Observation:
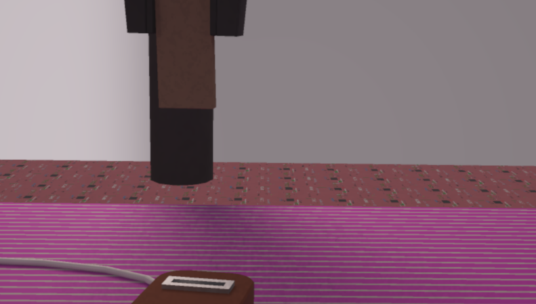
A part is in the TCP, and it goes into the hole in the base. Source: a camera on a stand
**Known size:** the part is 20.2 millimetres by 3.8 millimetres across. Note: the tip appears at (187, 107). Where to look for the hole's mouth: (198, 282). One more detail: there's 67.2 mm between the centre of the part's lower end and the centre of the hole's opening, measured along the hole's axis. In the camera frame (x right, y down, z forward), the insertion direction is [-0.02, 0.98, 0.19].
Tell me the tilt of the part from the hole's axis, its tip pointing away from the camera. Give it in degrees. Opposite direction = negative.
+1.2
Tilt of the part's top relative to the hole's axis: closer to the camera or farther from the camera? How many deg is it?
1.2 degrees closer
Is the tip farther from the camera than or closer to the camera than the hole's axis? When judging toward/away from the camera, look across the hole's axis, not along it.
Closer
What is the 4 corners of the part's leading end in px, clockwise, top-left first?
(158, 107), (162, 106), (216, 107), (213, 109)
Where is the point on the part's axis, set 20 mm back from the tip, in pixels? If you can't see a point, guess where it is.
(185, 51)
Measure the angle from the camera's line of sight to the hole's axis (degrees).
70.9
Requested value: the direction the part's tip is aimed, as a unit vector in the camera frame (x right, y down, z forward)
[0.01, 0.98, 0.21]
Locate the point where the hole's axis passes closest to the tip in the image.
(197, 106)
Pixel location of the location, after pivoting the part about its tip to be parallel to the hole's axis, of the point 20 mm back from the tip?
(187, 51)
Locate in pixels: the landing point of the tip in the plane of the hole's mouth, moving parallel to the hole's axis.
(188, 286)
